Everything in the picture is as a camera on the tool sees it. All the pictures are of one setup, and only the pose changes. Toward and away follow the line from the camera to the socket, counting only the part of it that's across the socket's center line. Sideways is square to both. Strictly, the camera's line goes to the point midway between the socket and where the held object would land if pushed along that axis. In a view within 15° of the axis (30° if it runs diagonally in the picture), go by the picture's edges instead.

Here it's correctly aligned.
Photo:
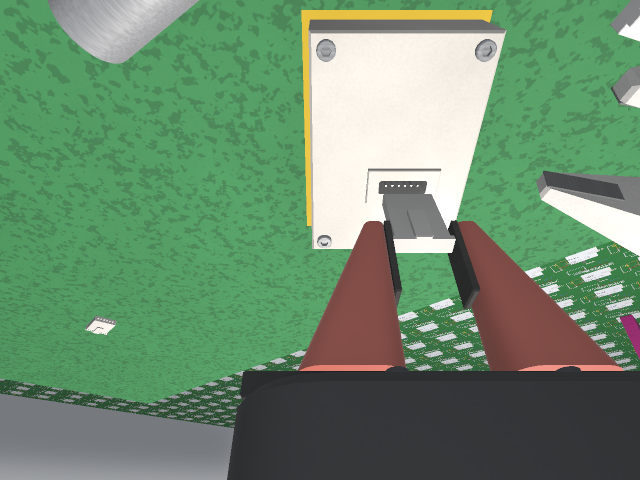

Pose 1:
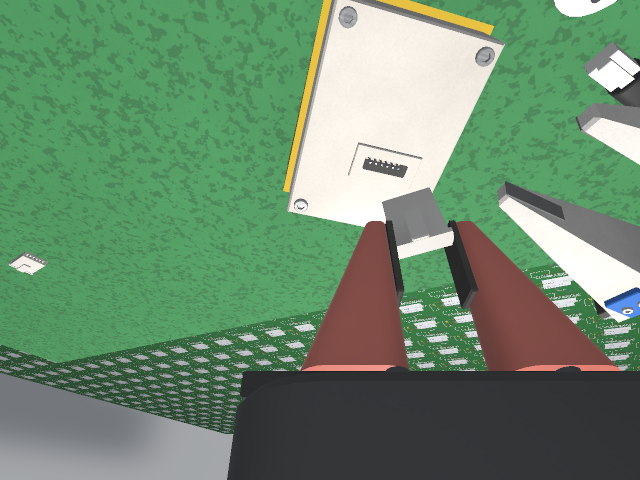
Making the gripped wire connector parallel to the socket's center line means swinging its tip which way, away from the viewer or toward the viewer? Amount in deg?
0.0°
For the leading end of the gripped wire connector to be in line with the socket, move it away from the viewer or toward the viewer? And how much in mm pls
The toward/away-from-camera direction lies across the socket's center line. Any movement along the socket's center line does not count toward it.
3.2 mm toward
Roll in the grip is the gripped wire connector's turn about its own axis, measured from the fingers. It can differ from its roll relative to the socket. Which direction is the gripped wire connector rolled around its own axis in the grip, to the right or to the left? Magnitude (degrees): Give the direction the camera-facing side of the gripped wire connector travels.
20.4° left
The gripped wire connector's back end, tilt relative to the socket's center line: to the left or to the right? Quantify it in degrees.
0.0°
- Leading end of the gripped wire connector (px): [406, 199]
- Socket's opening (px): [385, 167]
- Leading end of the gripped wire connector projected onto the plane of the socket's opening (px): [396, 170]

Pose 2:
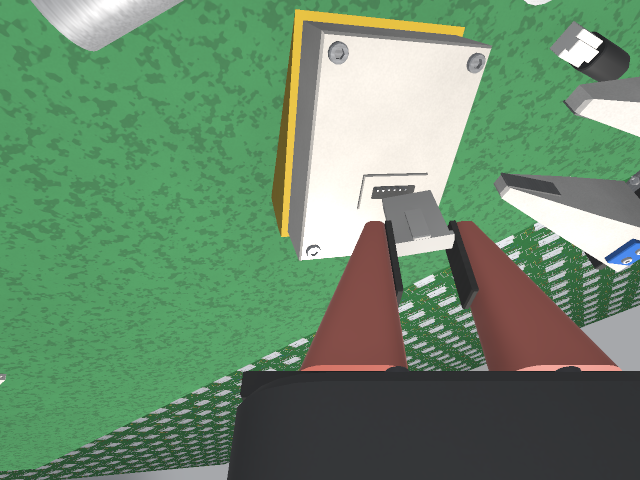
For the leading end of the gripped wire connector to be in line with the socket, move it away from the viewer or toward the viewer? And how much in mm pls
2.3 mm away
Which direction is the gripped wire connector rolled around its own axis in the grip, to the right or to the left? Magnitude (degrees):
12.2° left
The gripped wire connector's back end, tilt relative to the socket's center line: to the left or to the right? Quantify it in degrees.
12.4° left
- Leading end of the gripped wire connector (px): [406, 199]
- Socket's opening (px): [393, 192]
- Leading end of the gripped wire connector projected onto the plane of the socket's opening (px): [393, 185]

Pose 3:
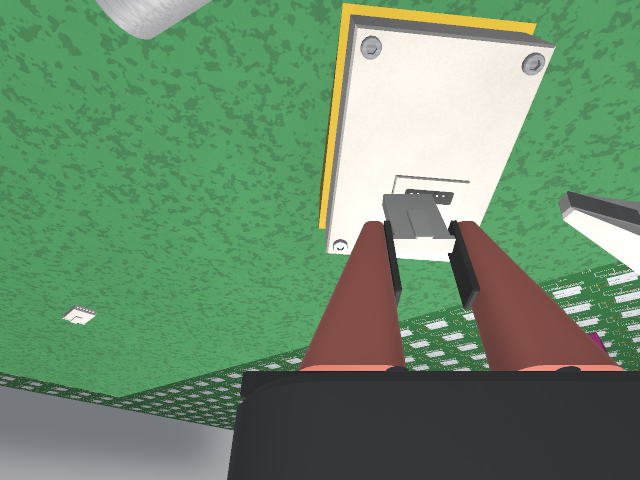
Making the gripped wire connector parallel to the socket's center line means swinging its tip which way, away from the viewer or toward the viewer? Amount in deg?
0.0°
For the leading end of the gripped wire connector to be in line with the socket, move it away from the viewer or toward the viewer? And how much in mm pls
4.5 mm away
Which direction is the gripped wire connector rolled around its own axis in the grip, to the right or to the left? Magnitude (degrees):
0.0°
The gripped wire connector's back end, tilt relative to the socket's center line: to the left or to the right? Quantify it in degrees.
0.0°
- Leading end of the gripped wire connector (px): [406, 199]
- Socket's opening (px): [428, 197]
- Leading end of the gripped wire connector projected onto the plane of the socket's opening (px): [405, 195]

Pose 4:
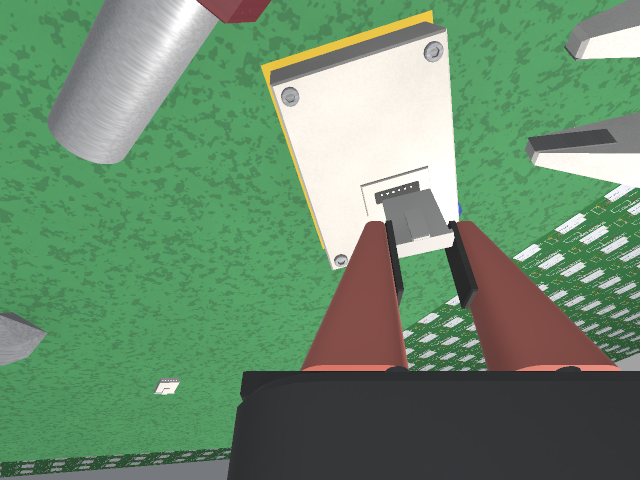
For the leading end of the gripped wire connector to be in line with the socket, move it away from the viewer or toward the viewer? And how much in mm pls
4.4 mm away
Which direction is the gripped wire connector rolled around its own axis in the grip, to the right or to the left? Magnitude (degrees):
16.6° left
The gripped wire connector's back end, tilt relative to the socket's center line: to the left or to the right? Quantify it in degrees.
5.9° left
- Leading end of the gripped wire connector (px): [406, 199]
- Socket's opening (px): [397, 192]
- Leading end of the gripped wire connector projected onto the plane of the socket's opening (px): [396, 182]

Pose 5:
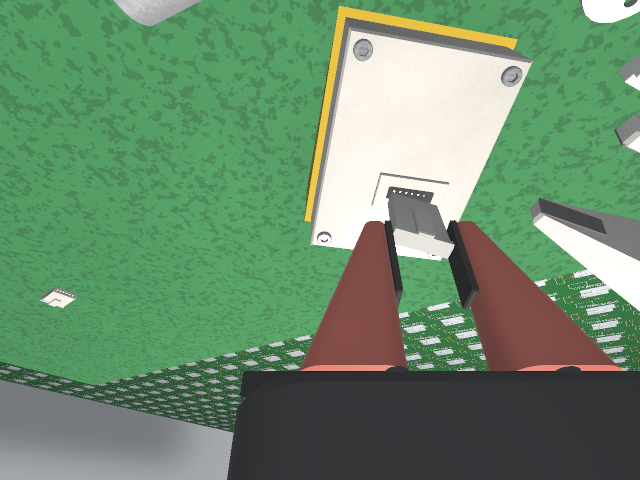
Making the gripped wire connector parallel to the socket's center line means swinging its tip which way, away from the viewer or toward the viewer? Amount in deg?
7.8° toward
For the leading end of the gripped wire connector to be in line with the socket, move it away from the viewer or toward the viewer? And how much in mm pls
2.6 mm away
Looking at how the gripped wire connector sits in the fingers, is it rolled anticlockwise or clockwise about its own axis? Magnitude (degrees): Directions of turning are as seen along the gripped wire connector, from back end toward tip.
14.9° clockwise
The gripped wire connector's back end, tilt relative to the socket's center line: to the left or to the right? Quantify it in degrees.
2.4° left
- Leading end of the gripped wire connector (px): [412, 204]
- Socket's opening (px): [409, 195]
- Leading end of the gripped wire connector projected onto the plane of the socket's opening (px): [407, 190]

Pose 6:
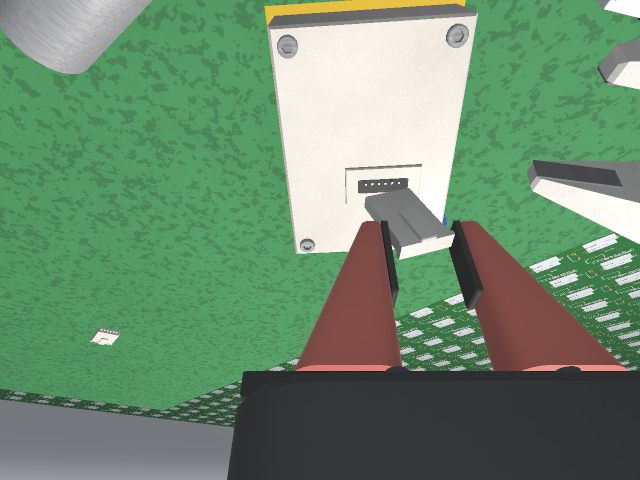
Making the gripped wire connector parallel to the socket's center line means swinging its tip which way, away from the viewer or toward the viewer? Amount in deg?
11.1° away
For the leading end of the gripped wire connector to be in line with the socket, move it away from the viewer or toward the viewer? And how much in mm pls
2.5 mm toward
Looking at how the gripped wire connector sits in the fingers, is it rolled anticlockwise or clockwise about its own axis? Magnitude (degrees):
0.8° clockwise
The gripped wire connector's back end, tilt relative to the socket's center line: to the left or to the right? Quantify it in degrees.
17.0° right
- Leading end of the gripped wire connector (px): [386, 197]
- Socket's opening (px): [382, 185]
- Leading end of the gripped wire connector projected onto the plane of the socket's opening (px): [385, 191]

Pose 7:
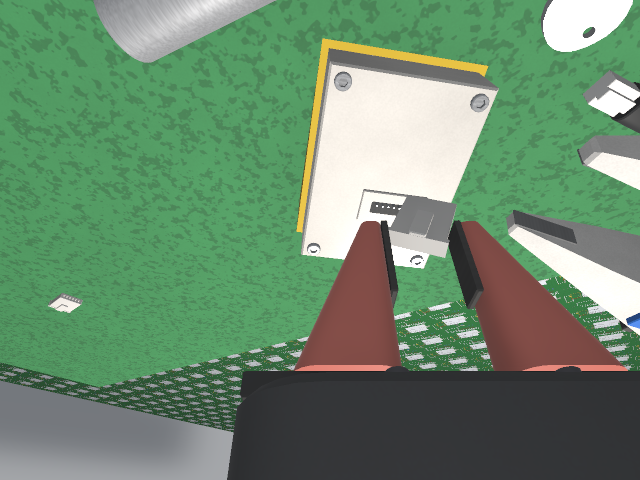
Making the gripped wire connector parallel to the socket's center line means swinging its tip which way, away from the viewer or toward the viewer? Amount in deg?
13.5° toward
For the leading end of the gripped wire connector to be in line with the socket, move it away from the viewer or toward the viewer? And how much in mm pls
8.7 mm away
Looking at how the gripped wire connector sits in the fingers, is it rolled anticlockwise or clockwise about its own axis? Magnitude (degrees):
0.8° clockwise
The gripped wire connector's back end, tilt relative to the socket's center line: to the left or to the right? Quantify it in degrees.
19.6° left
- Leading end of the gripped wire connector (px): [430, 204]
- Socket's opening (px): [391, 209]
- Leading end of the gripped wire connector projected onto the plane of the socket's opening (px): [420, 180]
